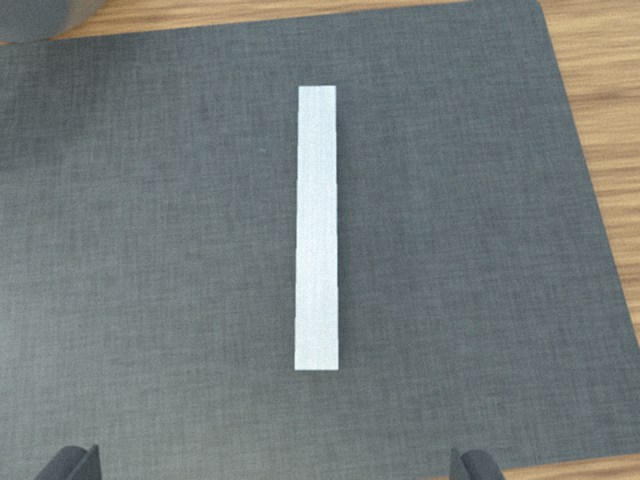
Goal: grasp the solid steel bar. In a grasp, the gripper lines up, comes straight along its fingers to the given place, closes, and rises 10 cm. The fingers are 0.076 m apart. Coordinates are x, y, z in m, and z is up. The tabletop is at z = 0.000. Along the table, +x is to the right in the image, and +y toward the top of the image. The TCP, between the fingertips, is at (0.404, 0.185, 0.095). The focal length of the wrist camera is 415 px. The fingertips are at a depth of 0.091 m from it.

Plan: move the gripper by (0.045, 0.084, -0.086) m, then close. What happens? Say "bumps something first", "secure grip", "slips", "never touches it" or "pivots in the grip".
bumps something first
